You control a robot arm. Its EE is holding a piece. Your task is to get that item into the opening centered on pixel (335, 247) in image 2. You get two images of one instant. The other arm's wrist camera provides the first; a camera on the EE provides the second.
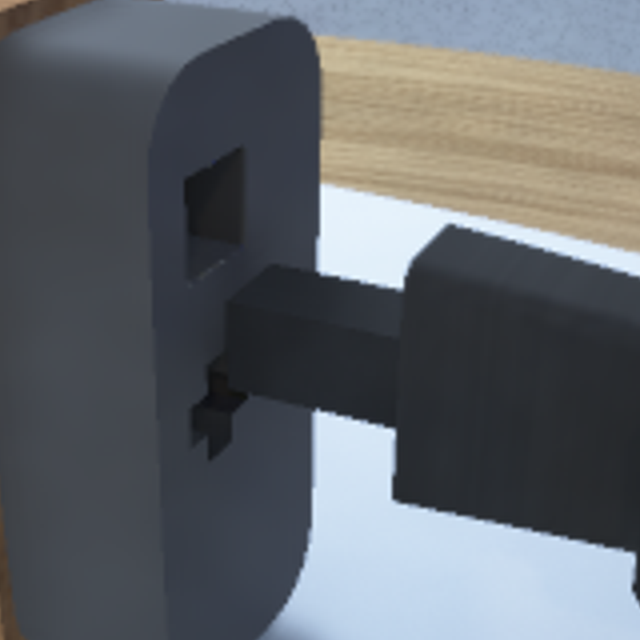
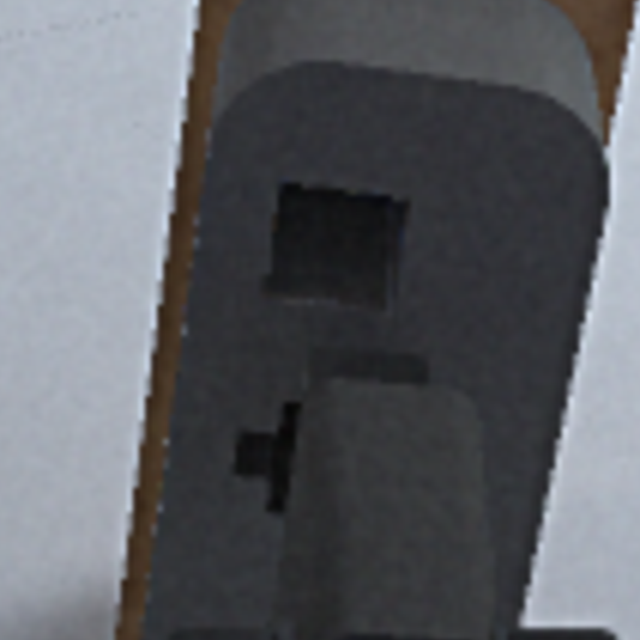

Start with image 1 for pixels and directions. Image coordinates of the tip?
(247, 325)
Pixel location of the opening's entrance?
(216, 214)
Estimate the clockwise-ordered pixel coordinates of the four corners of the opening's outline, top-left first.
(185, 180), (243, 147), (244, 246), (188, 285)
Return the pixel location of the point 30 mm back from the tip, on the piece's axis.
(543, 393)
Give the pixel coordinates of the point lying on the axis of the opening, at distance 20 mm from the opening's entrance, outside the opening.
(417, 258)
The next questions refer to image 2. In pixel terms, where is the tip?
(360, 398)
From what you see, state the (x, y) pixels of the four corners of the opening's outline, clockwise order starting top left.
(280, 182), (408, 199), (388, 311), (263, 295)
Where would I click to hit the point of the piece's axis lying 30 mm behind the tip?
(380, 624)
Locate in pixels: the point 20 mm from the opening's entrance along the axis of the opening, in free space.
(331, 380)
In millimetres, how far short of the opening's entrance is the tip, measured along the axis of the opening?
1.0 mm
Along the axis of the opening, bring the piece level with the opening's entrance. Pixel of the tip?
(360, 391)
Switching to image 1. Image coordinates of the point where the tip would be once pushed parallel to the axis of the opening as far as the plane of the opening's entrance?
(238, 322)
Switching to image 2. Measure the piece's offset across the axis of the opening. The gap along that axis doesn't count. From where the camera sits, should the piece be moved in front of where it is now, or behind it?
in front
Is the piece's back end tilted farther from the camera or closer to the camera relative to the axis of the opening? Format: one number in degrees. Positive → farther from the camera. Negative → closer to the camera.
0
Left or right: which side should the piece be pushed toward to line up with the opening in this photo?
left
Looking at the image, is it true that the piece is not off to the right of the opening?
No
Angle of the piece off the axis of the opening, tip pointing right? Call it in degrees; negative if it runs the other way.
-3
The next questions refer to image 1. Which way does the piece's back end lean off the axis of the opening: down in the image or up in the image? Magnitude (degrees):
Up, 2°
